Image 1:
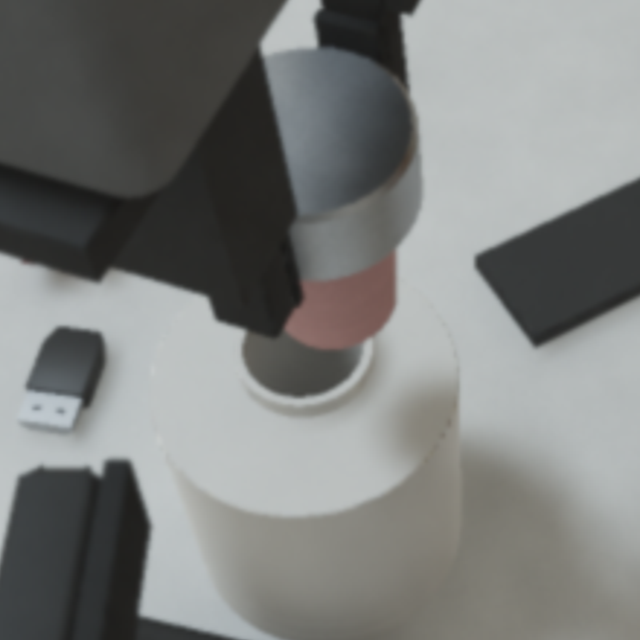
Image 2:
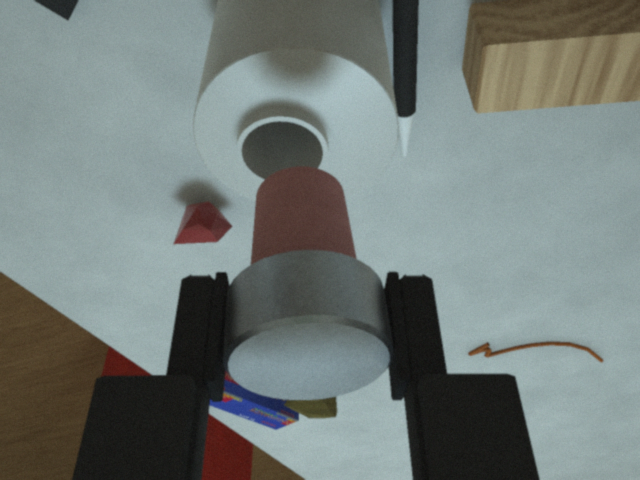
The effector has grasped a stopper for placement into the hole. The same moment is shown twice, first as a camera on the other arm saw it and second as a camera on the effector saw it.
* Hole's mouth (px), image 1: (303, 345)
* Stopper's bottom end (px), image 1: (335, 295)
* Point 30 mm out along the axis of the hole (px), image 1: (287, 256)
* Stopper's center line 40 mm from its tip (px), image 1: (310, 156)
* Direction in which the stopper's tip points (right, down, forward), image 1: [0.01, 0.49, 0.87]
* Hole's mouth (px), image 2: (282, 153)
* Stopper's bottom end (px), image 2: (300, 199)
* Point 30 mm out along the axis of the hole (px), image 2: (279, 226)
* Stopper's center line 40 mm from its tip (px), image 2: (307, 335)
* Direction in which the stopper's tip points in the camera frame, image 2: [-0.06, -0.76, 0.64]
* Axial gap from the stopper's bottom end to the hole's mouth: 0.0316 m
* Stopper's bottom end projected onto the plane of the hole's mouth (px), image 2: (301, 121)
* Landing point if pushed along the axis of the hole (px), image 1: (347, 387)
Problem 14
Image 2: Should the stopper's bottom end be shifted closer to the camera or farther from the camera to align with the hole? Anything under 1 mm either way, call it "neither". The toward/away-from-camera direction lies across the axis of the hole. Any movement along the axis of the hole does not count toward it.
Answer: Farther
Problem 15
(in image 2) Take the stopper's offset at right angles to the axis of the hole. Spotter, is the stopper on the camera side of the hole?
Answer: Yes
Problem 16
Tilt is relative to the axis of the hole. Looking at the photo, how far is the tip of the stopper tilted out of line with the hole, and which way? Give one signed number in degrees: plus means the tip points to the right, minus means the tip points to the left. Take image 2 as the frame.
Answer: -2.8°
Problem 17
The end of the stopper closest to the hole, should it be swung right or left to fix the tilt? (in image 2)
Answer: It should be swung right.
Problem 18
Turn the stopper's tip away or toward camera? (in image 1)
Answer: toward
